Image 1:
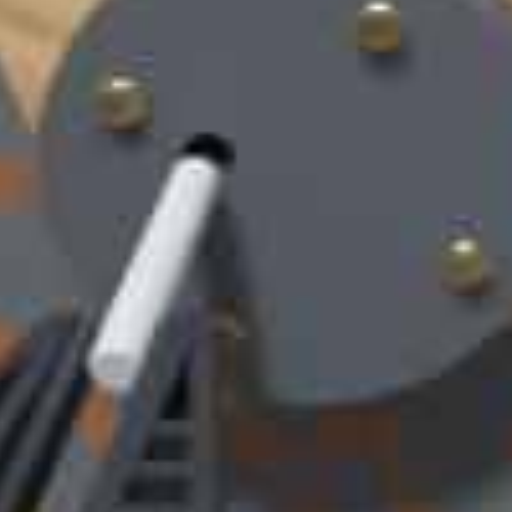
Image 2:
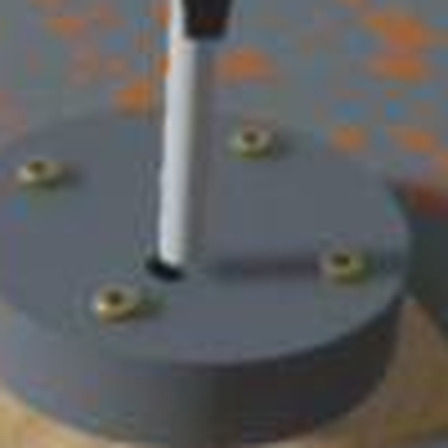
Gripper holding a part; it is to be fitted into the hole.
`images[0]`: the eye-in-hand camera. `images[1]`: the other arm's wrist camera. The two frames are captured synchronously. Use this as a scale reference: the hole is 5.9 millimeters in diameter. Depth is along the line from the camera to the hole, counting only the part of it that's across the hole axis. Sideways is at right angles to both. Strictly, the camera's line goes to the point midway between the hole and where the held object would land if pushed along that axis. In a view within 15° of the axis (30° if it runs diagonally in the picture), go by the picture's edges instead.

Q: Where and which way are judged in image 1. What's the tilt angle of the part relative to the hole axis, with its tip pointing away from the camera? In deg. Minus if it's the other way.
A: 0
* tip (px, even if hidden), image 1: [197, 178]
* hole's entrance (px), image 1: [208, 157]
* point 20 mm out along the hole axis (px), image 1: [171, 243]
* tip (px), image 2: [182, 256]
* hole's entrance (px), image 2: [169, 268]
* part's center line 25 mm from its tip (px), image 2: [193, 67]
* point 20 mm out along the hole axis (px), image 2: [177, 121]
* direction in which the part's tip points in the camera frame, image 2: [-0.10, 0.67, 0.73]
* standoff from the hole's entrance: 2 mm
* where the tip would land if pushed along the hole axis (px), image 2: [181, 272]
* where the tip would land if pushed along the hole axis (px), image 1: [201, 169]

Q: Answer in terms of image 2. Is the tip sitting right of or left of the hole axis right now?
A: right

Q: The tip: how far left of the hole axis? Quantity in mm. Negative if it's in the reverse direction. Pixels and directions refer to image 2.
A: -1
